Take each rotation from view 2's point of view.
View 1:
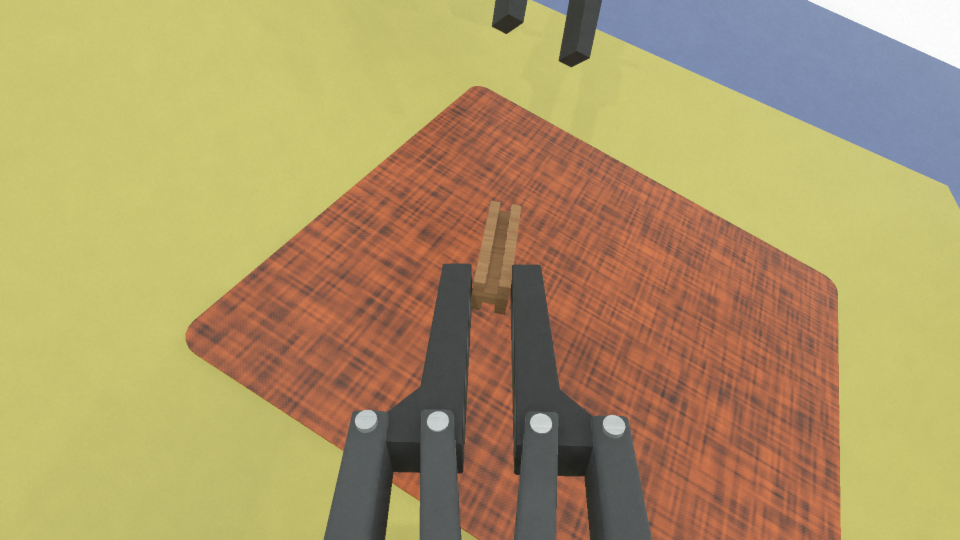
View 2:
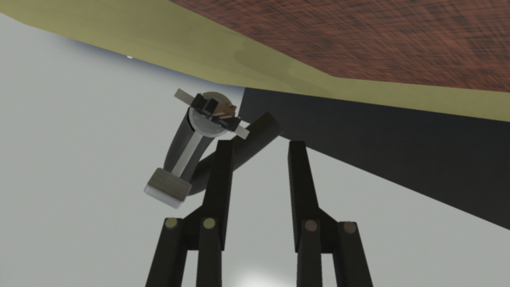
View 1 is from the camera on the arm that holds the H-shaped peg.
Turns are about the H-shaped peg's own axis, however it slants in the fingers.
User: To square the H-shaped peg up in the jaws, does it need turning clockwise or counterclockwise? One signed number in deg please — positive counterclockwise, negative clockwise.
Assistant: -7
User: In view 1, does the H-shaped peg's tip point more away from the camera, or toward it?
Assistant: away
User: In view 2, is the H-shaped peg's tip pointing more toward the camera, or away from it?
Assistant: toward
